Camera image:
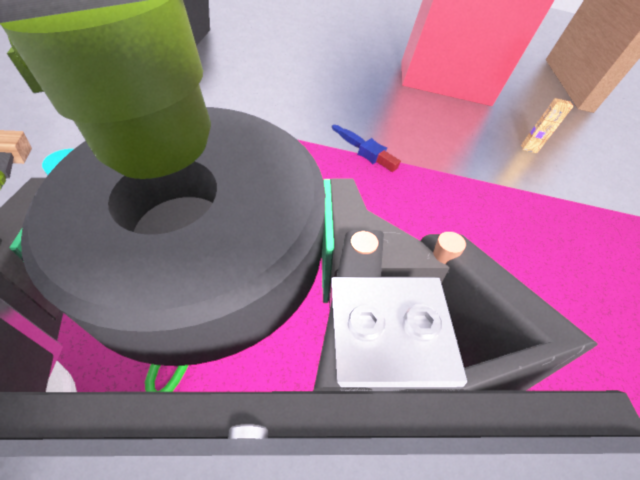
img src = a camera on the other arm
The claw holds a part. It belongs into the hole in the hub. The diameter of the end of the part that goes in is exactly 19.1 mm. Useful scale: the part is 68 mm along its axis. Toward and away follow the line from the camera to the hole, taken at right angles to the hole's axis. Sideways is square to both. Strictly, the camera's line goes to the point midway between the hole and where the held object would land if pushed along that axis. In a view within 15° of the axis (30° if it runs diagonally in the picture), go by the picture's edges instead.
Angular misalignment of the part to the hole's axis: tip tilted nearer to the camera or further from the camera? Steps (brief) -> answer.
Tip at (160, 148)
10 mm back along its center line: (135, 93)
If it were straight, that would be at (139, 95)
The difference has a component of 3.9 px further from the camera
At about 3.67 px/mm, that's 3.9 / 3.67 = 1.1 mm
Its back end leans asin(1.1 / 10) = 6° that way, so its tip points nearer to the camera
Answer: nearer
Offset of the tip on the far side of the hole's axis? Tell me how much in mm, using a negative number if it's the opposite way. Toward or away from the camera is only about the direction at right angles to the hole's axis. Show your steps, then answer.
Tip at (160, 148), hole at (163, 192)
Gap along the axis ≈ 7.8 mm
Pushed straight in, it lands at (173, 181)
Its miss has a component of 8.0 px further from the camera
Scale that way ≈ 3.7 px/mm
Offset = 8.0 / 3.7 = 2.2 mm
Answer: 2.2
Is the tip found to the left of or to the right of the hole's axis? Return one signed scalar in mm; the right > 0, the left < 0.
2.4
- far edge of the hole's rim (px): (151, 161)
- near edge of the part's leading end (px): (171, 173)
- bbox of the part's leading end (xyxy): [112, 123, 206, 178]
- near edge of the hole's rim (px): (178, 229)
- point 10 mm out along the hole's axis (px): (144, 149)
